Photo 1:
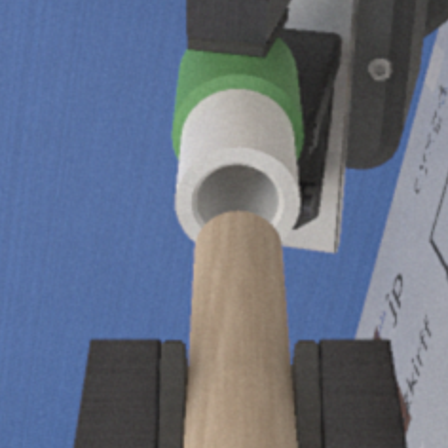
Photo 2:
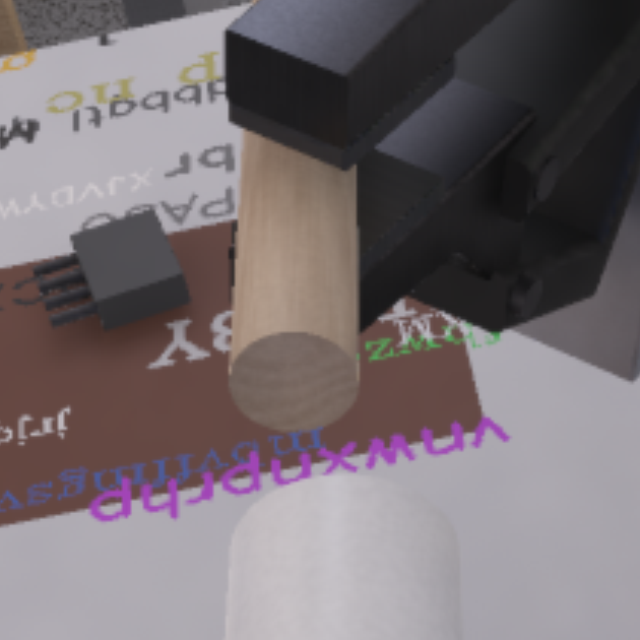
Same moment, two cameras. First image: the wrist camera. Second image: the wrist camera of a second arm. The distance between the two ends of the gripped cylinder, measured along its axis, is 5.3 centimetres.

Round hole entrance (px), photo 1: (237, 203)
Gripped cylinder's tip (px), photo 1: (238, 249)
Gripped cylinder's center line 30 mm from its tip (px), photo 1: (240, 407)
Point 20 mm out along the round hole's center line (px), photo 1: (237, 284)
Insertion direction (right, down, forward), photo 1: [0.01, -0.54, 0.84]
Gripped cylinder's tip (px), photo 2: (293, 383)
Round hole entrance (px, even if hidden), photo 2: (345, 557)
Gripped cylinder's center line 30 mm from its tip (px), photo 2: (298, 160)
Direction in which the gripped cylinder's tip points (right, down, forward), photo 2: [0.00, 0.78, -0.63]
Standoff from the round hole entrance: 19 mm
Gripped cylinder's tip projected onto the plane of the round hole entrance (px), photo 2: (287, 557)
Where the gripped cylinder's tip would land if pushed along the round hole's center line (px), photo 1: (238, 175)
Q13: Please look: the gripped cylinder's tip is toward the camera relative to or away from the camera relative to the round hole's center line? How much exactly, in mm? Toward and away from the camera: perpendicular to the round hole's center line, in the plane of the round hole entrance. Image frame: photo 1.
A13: Toward, 4 mm
